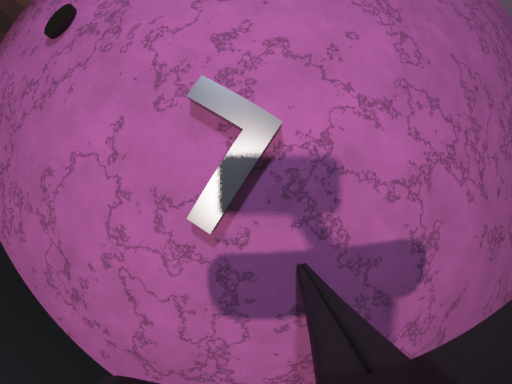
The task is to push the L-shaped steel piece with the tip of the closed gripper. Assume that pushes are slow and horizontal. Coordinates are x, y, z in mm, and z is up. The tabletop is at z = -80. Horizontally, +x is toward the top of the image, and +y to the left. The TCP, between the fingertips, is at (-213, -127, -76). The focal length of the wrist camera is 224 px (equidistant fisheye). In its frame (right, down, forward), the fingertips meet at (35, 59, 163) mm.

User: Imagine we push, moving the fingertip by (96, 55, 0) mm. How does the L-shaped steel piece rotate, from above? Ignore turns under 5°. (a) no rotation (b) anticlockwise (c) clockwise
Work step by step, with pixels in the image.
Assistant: The push goes from (301, 268) to (228, 141).
In the image, it goes mostly up.
The center of mass is at (230, 145).
The push's line passes through the center of mass.
Pushing up, through the center of mass, slides it with almost no turn.
Answer: a

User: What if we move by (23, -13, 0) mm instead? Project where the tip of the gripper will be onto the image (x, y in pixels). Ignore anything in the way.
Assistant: (318, 239)

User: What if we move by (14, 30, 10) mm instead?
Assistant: (262, 256)

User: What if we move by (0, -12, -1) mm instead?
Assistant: (315, 267)

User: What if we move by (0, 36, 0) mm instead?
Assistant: (253, 269)
